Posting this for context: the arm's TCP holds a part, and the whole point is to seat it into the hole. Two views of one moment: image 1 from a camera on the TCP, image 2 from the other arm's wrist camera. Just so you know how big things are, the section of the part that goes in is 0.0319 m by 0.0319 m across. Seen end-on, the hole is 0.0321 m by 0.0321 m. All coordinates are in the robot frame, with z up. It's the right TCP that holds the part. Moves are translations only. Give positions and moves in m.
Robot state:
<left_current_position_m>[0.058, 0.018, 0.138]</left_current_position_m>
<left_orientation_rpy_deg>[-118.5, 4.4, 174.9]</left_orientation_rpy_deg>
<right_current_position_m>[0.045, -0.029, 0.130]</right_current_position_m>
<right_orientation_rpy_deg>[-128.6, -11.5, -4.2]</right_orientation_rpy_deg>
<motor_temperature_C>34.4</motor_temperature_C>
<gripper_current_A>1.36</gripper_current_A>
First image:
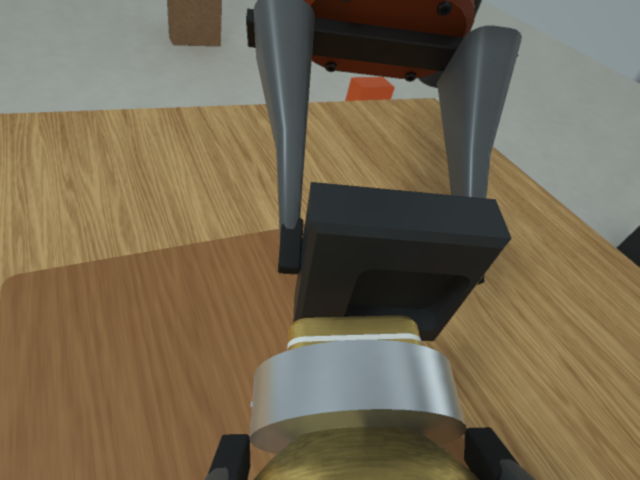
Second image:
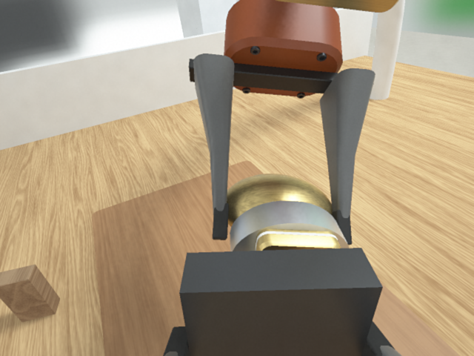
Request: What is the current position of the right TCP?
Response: [0.045, -0.029, 0.130]
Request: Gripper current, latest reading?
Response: 1.36 A
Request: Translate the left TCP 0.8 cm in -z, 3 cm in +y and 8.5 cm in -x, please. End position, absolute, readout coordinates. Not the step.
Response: [-0.027, 0.048, 0.130]
